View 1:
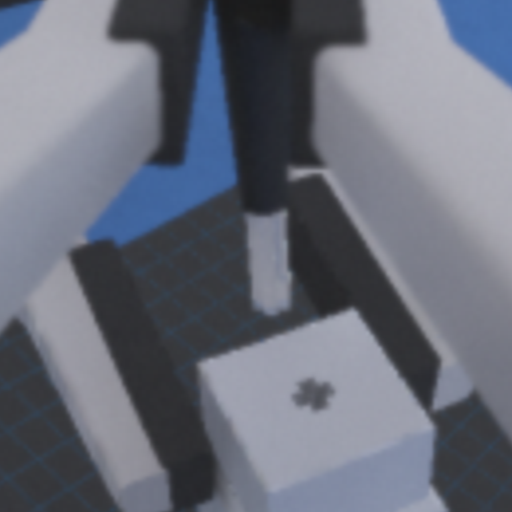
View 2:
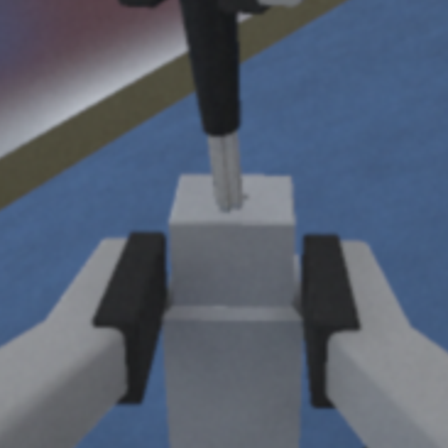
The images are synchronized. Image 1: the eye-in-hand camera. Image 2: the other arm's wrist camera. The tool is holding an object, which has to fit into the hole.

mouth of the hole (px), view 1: (313, 394)
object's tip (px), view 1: (272, 305)
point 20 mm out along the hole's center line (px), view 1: (311, 262)
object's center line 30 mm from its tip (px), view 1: (254, 40)
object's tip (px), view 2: (230, 205)
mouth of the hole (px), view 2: (234, 196)
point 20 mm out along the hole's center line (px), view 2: (233, 64)
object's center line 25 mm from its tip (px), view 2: (212, 37)
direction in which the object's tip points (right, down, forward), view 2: [0.05, 0.86, 0.51]
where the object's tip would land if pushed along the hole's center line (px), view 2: (230, 226)
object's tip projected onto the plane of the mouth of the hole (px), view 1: (273, 324)

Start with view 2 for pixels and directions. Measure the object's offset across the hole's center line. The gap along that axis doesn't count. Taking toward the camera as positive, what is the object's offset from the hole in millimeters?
10.0 mm

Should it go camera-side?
No.

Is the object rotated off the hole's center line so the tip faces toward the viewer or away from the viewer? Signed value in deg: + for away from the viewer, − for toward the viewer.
13

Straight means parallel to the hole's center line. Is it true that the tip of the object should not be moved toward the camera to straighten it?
No

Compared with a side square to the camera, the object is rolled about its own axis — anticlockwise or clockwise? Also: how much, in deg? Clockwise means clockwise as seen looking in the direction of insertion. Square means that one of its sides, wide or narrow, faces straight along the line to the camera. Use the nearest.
Unclear from this view: probably between 47° clockwise and 4° clockwise. A closer look or another angle would help.

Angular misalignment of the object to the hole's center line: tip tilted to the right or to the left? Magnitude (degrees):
right, 5°

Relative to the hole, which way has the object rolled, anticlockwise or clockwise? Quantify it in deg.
Hard to tell from this view: somewhere between 34° clockwise and 4° clockwise. I'd look again from closer, or from another side.
